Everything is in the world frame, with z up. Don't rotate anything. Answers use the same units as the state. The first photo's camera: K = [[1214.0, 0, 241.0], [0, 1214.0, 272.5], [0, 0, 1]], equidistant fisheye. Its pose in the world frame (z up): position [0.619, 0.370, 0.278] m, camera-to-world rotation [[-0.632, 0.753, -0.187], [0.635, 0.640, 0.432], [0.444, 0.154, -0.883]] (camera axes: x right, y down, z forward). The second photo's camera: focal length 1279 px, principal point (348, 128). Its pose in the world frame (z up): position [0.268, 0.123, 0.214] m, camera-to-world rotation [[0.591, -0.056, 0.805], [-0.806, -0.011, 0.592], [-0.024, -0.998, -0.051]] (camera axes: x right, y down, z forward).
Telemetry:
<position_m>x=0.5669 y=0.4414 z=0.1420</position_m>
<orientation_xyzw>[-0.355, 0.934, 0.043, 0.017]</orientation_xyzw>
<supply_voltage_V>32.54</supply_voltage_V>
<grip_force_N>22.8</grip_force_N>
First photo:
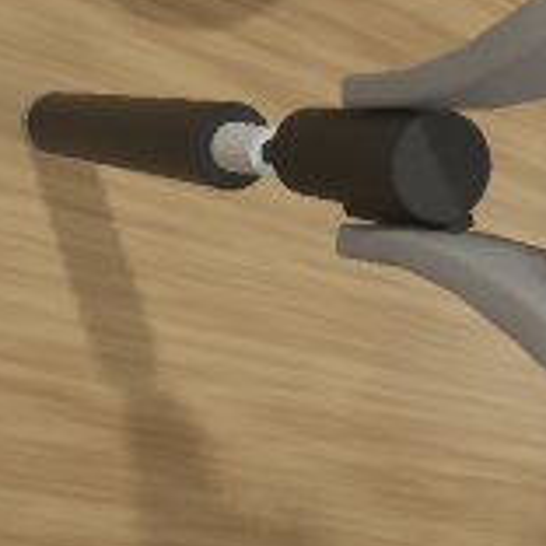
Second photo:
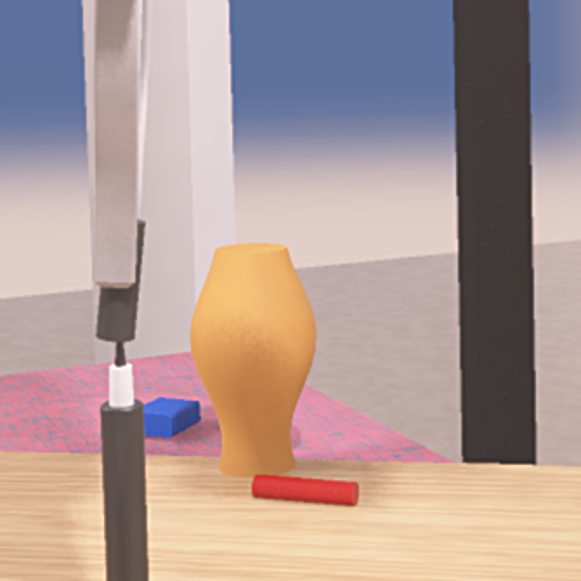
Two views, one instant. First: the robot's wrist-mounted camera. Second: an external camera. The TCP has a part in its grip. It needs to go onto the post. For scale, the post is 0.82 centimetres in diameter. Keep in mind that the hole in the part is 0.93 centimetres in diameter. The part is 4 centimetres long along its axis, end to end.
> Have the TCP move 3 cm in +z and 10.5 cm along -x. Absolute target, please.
x=0.4619 y=0.4414 z=0.1720
